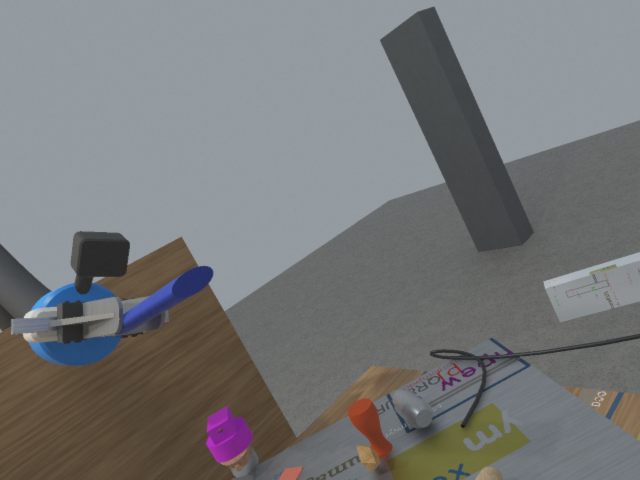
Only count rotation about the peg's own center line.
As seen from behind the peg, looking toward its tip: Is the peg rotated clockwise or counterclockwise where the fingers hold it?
clockwise

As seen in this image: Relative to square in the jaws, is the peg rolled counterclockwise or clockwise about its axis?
counterclockwise

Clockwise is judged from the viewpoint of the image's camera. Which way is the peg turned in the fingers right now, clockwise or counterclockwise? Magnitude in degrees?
28 degrees counterclockwise

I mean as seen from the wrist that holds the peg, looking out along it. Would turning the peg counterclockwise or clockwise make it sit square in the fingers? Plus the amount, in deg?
28 degrees counterclockwise
